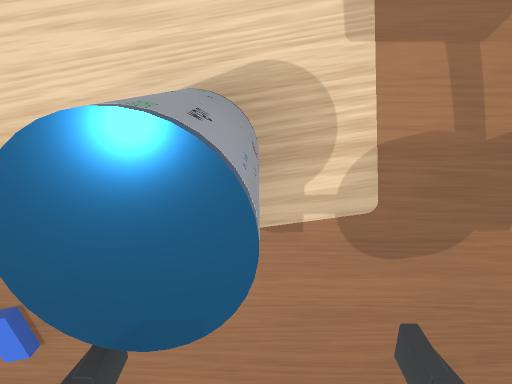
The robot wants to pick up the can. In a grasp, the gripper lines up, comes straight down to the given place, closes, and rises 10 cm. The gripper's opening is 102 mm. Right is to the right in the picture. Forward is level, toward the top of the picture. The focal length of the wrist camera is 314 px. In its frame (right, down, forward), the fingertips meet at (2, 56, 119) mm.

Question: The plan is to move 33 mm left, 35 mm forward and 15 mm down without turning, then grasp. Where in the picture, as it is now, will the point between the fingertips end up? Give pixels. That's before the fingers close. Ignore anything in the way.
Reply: (173, 237)

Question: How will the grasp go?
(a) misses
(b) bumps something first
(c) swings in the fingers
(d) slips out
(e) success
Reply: e

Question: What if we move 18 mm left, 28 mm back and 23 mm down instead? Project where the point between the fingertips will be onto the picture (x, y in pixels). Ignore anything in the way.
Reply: (223, 348)

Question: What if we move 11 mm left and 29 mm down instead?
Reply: (235, 291)

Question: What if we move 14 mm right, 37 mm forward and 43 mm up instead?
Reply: (329, 363)

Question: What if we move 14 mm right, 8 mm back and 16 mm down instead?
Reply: (292, 325)

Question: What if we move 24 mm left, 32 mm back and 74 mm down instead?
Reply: (221, 287)

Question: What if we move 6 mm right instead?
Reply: (275, 340)

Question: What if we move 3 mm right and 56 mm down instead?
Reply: (266, 259)

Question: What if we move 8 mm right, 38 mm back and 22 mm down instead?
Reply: (276, 364)
